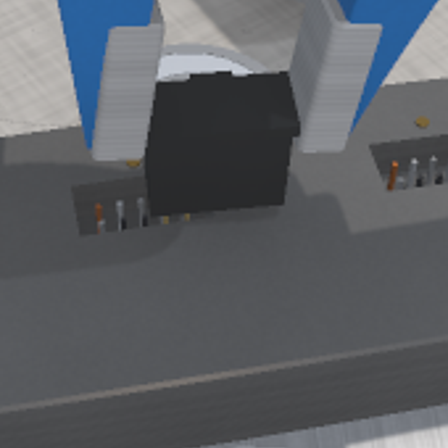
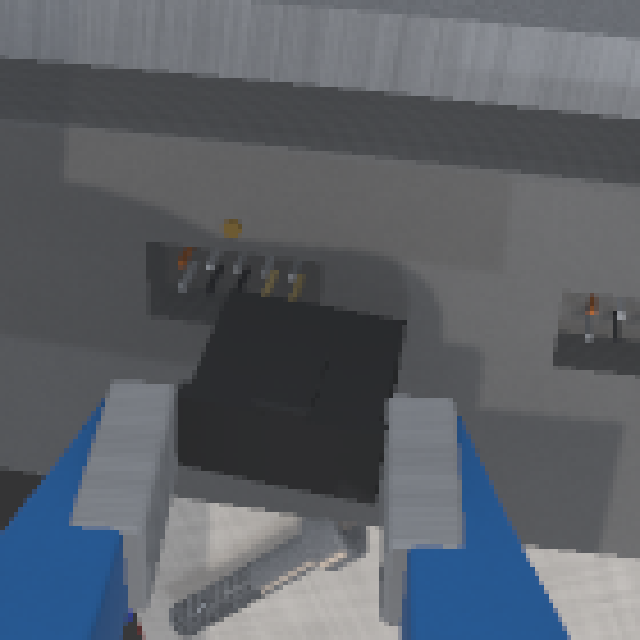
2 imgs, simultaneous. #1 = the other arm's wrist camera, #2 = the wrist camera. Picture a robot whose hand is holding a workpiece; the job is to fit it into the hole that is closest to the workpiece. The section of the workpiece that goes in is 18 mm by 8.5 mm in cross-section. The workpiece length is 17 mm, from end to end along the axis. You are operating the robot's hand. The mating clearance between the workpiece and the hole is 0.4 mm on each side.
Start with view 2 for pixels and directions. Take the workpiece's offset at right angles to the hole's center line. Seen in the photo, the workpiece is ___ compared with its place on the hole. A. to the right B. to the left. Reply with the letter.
A
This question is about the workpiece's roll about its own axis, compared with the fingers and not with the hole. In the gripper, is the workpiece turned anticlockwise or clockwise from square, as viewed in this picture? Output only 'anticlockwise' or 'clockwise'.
clockwise
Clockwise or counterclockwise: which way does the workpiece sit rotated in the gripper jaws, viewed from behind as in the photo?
Clockwise
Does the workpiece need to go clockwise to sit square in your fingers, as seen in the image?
No
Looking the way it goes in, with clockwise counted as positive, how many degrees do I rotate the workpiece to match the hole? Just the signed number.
-4
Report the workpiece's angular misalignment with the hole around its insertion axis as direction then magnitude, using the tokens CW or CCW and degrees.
CW 4
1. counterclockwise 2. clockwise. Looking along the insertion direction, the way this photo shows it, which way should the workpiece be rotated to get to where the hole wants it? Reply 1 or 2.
1
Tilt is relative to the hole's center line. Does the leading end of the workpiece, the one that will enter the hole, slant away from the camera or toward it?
toward
